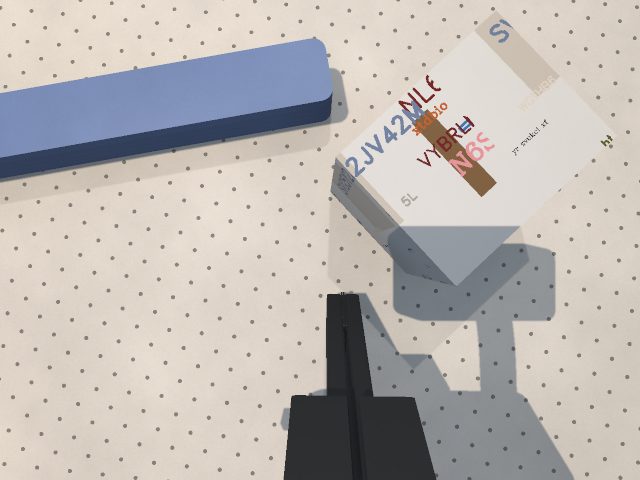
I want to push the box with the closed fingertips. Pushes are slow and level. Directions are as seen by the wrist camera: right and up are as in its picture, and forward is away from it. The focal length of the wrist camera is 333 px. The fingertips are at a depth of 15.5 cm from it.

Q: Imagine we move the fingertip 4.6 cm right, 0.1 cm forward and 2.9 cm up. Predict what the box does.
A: It slides, and turns counterclockwise by about 30° (seen from above).
